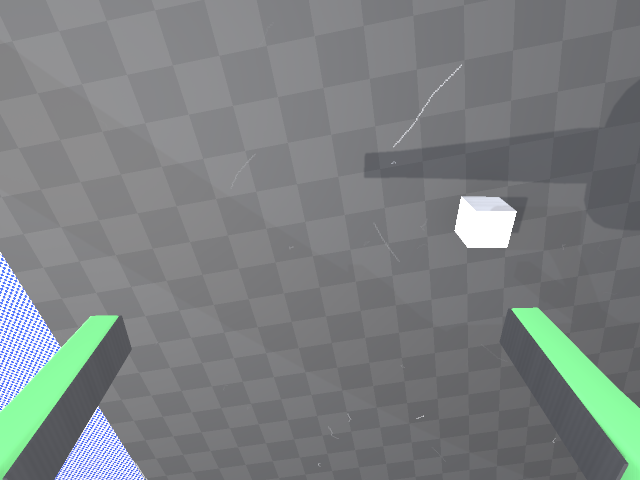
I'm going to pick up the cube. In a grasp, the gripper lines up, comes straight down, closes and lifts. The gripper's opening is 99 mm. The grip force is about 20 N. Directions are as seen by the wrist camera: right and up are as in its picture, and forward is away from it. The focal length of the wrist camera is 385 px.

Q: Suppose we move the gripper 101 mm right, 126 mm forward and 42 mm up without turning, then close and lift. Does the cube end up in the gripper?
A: Yes

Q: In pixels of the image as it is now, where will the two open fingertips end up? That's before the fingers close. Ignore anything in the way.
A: [405, 209] and [572, 207]

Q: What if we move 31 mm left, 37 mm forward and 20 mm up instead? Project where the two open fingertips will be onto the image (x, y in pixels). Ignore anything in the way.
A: [93, 252] and [368, 248]

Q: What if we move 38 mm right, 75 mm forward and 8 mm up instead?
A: [292, 275] and [508, 271]
